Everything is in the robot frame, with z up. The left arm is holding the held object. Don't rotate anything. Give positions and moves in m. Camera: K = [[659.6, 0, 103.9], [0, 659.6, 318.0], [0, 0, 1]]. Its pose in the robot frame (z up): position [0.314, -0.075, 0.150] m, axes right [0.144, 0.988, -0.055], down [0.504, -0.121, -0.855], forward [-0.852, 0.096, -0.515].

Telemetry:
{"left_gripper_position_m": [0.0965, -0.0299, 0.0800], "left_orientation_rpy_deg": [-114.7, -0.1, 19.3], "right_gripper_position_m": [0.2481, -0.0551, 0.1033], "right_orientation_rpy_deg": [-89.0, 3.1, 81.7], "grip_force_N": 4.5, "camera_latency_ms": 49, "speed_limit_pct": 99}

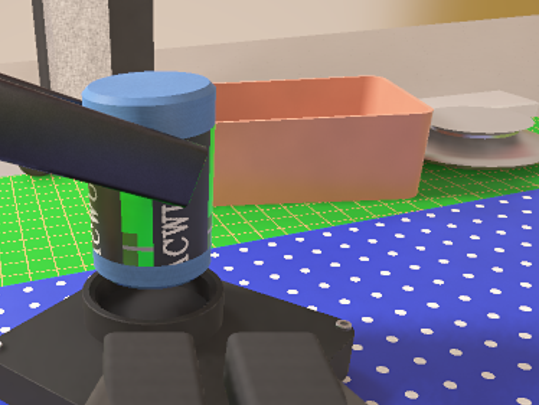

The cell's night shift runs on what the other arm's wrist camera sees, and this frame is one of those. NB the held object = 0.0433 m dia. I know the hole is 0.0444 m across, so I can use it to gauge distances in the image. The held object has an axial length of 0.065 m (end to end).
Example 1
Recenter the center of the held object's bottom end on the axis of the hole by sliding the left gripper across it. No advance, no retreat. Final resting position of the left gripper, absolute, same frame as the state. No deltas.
[0.0963, -0.0299, 0.0800]
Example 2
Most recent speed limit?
99%
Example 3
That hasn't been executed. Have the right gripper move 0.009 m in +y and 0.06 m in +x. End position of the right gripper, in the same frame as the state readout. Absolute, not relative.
[0.3081, -0.0461, 0.1033]
